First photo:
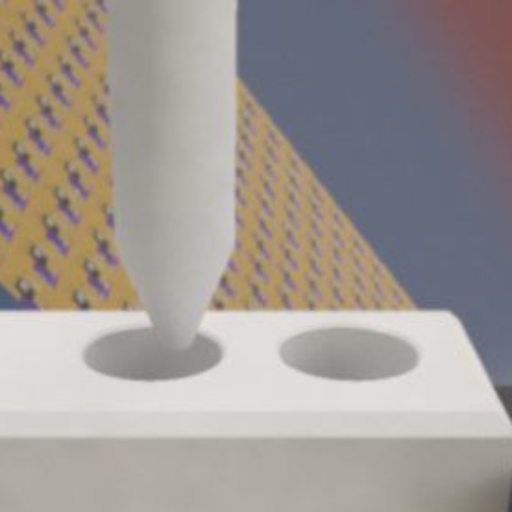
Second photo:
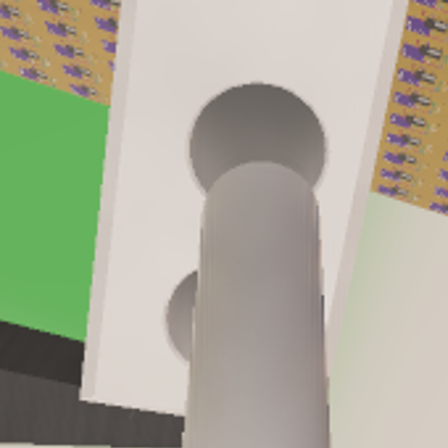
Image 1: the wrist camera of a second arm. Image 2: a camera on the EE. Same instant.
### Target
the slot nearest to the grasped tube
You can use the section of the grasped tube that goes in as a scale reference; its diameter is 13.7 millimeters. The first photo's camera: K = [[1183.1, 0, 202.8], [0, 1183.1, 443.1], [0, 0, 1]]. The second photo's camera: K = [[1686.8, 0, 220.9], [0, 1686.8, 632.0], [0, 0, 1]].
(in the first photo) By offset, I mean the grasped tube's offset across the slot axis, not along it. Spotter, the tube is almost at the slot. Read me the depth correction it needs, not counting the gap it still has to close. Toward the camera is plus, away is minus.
+0.9 mm

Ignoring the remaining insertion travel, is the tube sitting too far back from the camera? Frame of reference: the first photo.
Yes.

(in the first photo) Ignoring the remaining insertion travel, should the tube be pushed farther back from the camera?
No.

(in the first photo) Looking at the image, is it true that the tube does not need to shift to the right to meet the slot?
Yes

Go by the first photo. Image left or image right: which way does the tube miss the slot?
Image right

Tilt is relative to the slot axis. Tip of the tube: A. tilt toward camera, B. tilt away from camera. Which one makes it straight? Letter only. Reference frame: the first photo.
B
